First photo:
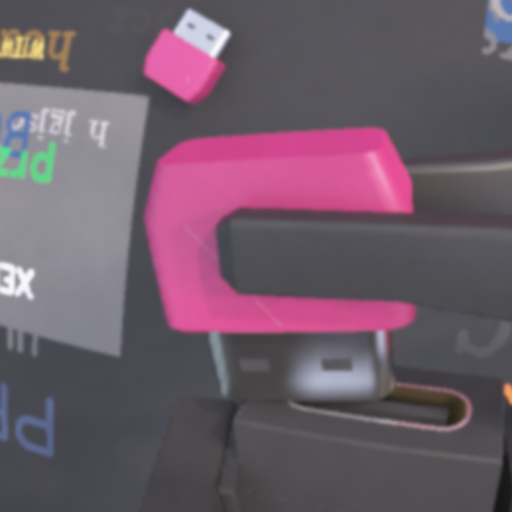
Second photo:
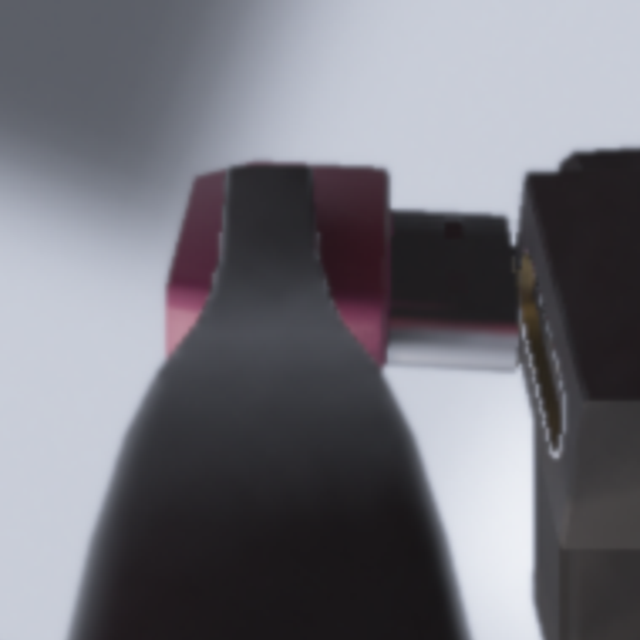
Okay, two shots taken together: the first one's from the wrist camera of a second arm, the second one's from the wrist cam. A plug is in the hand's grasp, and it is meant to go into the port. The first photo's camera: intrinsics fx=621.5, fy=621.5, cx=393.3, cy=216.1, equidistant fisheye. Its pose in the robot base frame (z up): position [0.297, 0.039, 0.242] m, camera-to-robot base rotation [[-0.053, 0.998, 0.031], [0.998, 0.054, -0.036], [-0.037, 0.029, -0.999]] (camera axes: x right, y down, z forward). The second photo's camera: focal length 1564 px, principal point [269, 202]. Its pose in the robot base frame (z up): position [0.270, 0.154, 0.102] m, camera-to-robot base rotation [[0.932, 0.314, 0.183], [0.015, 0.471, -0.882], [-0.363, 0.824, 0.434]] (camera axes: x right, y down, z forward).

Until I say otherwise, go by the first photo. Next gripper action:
Tilt the plug's rear end 5 degrees to the right, pivoting on its leading end. Twist it 8 degrees clockwise, as seen from its rear end. Shift the plug 9.1 mm to the right and 1.7 mm nearer to the camera. Then push it straight in.
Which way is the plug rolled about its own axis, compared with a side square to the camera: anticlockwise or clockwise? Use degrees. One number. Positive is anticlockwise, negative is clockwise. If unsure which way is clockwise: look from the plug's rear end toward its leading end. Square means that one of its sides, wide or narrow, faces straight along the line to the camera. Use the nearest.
-14
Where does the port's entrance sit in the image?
[376, 400]
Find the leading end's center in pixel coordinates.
[305, 385]
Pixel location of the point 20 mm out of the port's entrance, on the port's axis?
[380, 262]
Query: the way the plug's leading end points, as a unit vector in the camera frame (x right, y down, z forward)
[0.05, 0.93, 0.37]
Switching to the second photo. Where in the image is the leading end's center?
[512, 290]
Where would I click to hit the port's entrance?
[540, 347]
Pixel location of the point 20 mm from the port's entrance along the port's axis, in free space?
[319, 347]
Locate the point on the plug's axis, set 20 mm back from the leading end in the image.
[303, 278]
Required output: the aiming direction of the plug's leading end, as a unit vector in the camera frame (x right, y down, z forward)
[1.00, 0.05, -0.06]
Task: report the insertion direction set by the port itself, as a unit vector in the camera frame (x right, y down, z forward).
[1.00, 0.00, 0.02]
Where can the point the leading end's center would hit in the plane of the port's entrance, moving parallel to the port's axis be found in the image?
[524, 290]
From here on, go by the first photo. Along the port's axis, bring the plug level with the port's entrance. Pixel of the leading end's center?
[305, 392]
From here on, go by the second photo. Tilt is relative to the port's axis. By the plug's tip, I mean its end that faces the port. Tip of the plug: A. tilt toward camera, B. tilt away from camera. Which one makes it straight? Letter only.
B
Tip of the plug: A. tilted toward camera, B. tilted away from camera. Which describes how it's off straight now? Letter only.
A
